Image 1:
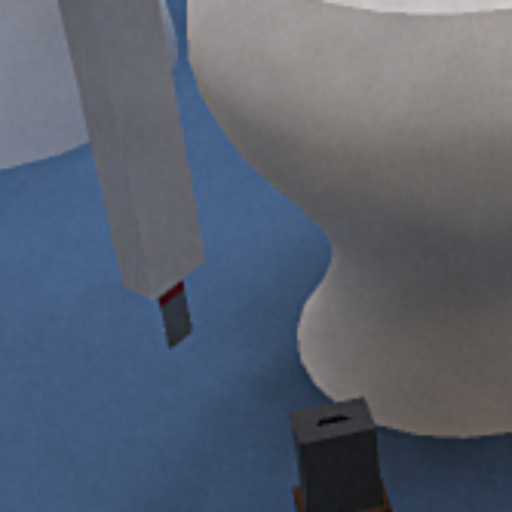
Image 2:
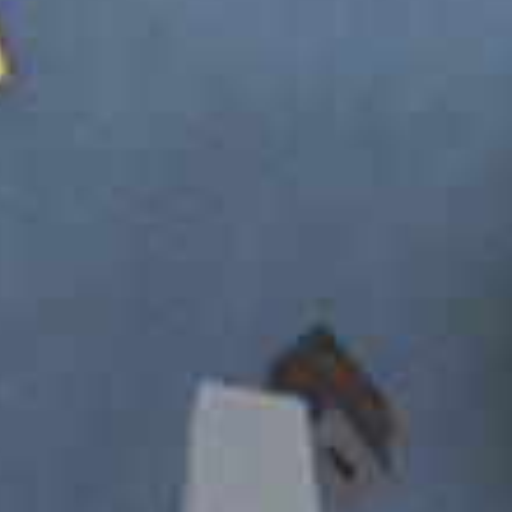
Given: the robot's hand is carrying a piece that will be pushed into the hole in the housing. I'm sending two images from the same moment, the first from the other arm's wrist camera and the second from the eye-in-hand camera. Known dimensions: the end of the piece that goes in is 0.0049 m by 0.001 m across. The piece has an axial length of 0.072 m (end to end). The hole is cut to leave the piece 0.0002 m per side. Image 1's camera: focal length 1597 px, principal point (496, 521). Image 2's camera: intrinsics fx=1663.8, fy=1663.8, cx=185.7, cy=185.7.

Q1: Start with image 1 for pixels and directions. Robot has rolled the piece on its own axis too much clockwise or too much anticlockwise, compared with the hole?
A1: anticlockwise
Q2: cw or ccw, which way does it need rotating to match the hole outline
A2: cw
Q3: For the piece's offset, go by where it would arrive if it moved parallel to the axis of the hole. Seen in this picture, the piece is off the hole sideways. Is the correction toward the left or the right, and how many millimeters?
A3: Toward the right, 19.7 mm
